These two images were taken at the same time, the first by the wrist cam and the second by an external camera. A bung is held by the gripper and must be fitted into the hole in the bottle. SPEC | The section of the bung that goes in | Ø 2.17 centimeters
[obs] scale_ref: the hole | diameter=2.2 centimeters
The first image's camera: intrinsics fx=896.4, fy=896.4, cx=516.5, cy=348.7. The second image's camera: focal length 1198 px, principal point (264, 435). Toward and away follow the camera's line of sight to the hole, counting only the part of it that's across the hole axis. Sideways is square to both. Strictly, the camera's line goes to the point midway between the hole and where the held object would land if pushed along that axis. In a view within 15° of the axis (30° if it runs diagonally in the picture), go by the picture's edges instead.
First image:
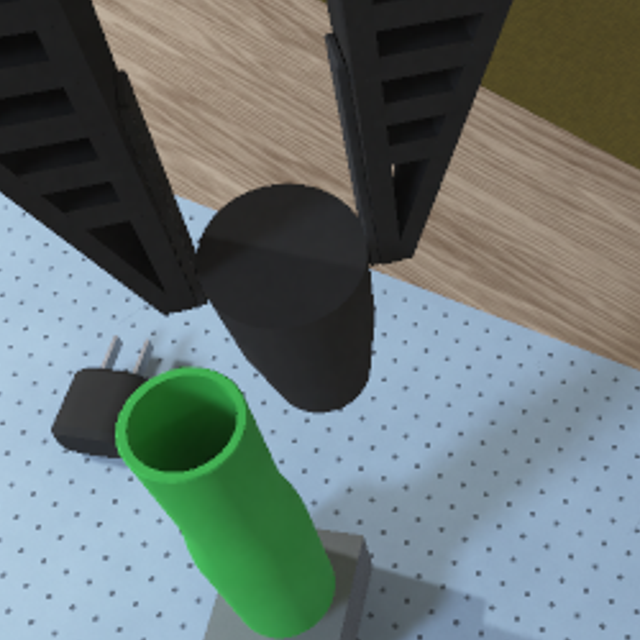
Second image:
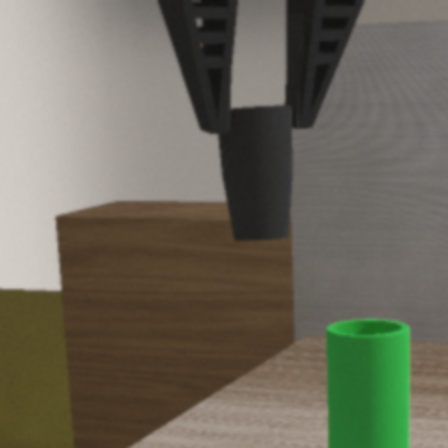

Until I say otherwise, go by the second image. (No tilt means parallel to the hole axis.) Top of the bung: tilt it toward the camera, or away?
Toward
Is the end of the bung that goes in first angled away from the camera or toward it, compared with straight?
toward
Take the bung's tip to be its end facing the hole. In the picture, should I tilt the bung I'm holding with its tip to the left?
Yes
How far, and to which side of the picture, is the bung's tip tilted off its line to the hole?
2° to the right
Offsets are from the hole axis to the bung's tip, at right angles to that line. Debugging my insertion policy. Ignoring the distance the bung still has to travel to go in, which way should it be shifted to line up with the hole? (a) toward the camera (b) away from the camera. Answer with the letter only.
b
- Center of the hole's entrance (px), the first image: (182, 422)
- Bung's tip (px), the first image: (322, 368)
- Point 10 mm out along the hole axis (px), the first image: (168, 399)
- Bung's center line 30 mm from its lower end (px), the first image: (293, 284)
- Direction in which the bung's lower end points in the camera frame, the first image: [-0.06, 0.42, 0.90]
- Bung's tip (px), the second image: (261, 239)
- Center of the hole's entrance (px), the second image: (367, 327)
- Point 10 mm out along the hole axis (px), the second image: (367, 296)
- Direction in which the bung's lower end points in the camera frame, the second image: [0.06, 0.98, 0.20]
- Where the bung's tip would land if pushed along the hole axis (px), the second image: (264, 333)
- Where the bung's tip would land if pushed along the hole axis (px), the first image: (342, 439)
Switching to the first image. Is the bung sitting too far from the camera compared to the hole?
No
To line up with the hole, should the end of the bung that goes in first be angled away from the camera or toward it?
toward
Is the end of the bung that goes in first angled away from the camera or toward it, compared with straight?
away
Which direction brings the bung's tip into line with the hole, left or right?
Left
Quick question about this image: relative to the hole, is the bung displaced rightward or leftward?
It's displaced rightward.
